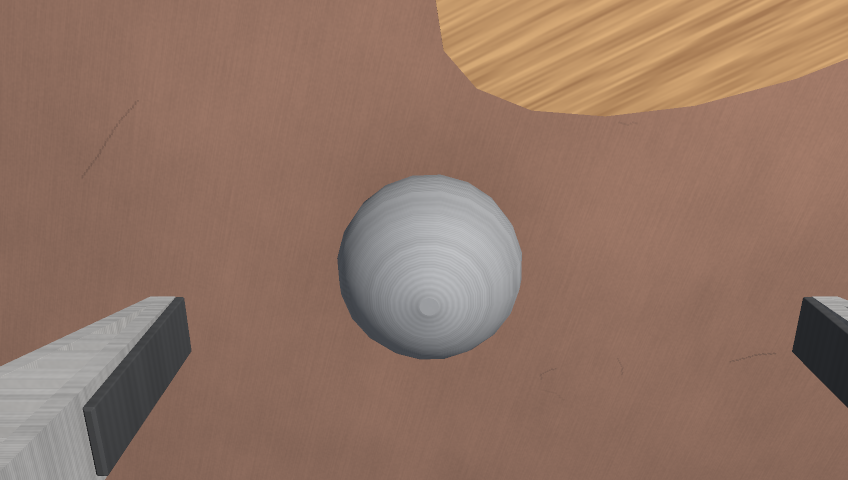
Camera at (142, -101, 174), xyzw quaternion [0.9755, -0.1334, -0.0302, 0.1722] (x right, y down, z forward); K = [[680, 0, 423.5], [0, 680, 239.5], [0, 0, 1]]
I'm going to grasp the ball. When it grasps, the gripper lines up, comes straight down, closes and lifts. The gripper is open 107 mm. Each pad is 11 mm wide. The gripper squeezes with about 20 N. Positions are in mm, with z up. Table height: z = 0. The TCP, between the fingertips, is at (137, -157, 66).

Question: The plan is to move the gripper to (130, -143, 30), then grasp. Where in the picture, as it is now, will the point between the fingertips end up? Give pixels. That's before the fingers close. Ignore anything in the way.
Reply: (434, 200)

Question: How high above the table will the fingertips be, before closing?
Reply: 30 mm

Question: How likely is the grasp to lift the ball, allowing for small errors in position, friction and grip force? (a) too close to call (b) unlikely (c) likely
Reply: b

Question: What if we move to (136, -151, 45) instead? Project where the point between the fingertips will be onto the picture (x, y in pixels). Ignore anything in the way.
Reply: (472, 253)
